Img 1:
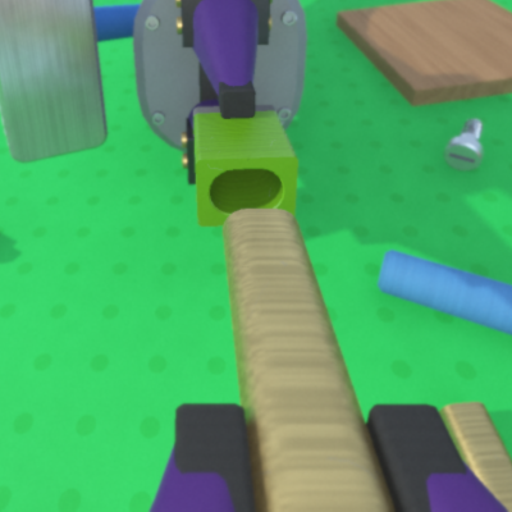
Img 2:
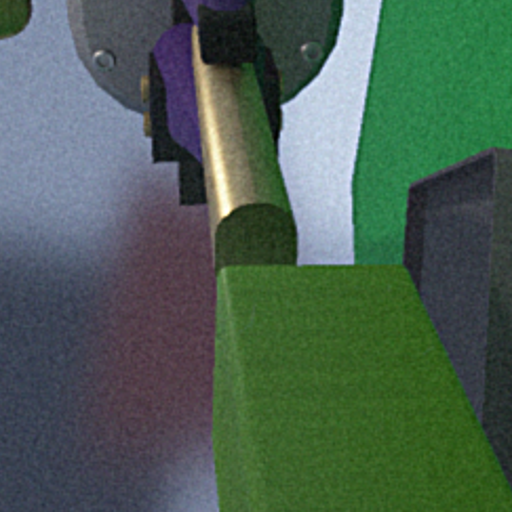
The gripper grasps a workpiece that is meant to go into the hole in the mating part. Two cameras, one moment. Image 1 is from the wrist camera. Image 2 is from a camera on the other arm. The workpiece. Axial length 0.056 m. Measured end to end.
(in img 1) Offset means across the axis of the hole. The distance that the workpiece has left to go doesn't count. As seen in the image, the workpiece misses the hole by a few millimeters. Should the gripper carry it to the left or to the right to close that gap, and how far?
To the left, 1 mm
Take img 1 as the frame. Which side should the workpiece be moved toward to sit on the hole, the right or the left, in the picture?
left
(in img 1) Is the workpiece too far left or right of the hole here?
right
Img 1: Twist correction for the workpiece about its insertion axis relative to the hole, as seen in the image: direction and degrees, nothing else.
counterclockwise 3°
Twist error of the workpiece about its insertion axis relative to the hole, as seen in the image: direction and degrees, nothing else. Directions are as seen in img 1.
clockwise 3°
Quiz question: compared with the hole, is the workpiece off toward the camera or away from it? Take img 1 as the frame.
Toward it
